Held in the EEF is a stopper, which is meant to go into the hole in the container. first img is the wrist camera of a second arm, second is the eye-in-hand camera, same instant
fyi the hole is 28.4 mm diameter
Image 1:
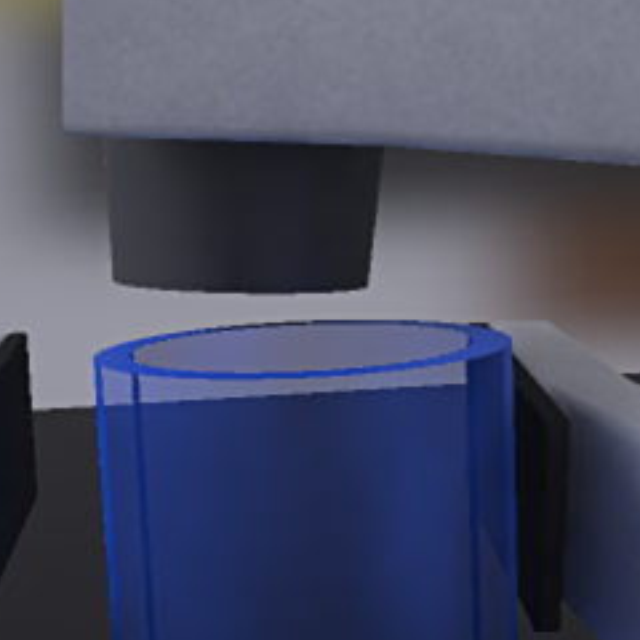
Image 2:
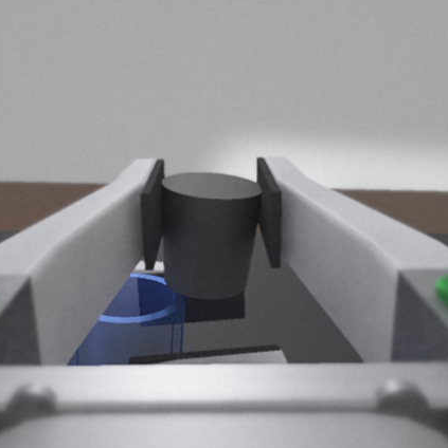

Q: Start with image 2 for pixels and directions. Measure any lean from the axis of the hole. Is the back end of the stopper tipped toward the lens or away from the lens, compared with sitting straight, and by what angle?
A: Toward the lens, 4°
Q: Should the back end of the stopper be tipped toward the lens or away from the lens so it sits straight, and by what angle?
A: Away from the lens, 4°
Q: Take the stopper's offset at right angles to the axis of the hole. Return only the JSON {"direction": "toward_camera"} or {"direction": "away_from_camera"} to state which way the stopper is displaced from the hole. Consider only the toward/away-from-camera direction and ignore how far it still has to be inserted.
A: {"direction": "away_from_camera"}
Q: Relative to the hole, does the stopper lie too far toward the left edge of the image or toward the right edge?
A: It lies too far toward the right edge.
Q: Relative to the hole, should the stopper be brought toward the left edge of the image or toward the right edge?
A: It should be brought toward the left edge.
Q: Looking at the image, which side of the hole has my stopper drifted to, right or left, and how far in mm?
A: Right, 23.4 mm
